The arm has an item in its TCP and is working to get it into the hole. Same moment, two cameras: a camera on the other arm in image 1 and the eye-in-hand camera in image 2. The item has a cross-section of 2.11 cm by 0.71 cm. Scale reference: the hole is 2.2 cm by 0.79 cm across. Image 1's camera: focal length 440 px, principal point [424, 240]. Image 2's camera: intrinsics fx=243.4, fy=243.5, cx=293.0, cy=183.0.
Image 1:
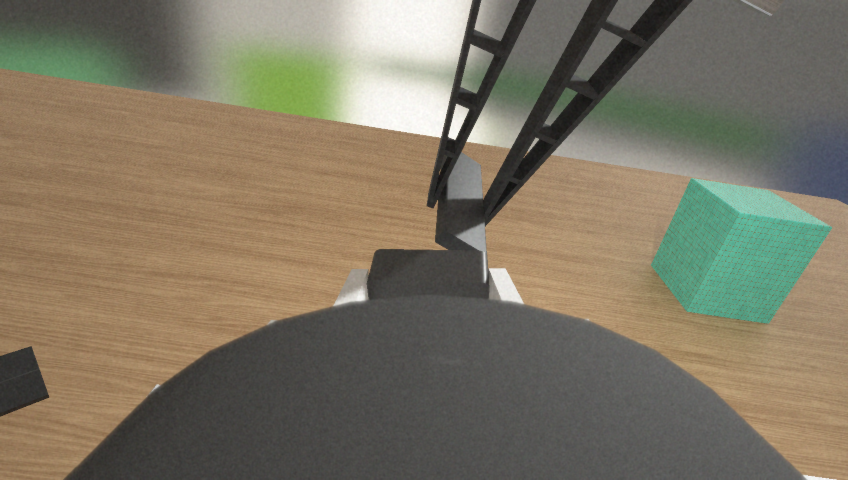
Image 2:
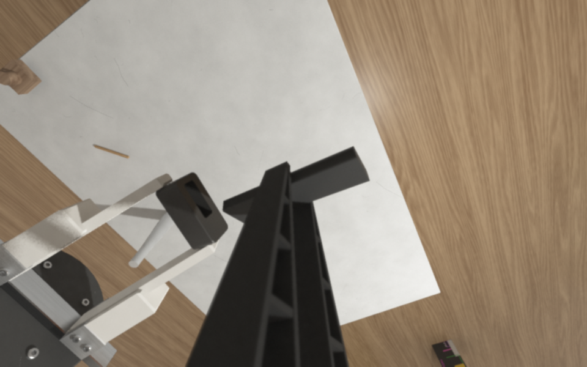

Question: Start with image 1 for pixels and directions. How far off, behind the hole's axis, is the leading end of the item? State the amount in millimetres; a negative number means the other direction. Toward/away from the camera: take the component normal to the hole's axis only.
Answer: 2

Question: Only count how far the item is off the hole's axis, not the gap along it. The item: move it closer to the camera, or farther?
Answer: Closer

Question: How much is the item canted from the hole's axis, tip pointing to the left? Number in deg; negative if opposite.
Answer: -0.3

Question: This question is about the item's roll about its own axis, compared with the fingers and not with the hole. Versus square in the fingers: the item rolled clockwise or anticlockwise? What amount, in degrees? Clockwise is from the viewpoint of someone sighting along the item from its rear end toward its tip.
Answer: anticlockwise, 12.5 degrees

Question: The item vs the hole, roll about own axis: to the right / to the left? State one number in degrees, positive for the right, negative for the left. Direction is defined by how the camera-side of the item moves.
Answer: 36.1
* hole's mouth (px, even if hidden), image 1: [415, 266]
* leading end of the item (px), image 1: [461, 248]
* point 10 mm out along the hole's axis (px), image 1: [418, 248]
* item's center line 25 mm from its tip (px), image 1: [461, 212]
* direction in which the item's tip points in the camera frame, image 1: [-0.07, 0.62, -0.79]
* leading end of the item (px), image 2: [236, 213]
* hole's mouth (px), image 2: [198, 199]
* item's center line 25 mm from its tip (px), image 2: [273, 198]
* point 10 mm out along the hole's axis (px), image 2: [212, 193]
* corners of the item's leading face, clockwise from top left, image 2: [223, 199], [248, 214], [247, 225], [222, 211]
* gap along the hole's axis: 14 mm
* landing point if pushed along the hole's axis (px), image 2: [217, 220]
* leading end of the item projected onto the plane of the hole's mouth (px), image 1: [460, 273]

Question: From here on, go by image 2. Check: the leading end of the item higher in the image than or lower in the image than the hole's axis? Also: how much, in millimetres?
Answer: lower, 15 mm

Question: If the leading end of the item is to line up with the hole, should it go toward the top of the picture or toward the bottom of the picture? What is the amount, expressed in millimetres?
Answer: up, 15 mm
